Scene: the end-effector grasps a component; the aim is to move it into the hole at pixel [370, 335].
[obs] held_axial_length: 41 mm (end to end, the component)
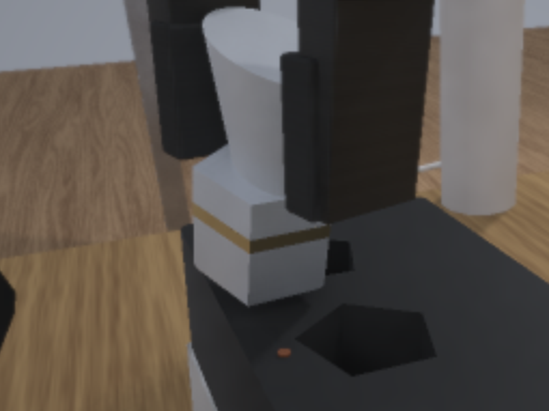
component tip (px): x=263, y=267
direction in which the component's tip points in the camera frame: [-0.17, 0.81, 0.57]
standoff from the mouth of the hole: 3.9 mm
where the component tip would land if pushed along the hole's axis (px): x=264, y=286
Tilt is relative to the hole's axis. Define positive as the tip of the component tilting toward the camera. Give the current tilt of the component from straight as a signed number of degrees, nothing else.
-12
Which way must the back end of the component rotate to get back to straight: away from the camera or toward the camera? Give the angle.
Away from the camera, 12°
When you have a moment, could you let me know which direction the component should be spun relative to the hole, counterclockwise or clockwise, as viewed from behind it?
Clockwise
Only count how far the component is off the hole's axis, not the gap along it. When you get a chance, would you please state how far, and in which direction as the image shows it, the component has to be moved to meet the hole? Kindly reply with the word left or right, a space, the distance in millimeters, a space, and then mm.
right 17.6 mm
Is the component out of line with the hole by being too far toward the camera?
No
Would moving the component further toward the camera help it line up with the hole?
Yes
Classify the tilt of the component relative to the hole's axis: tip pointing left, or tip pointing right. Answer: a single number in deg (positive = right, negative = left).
-5
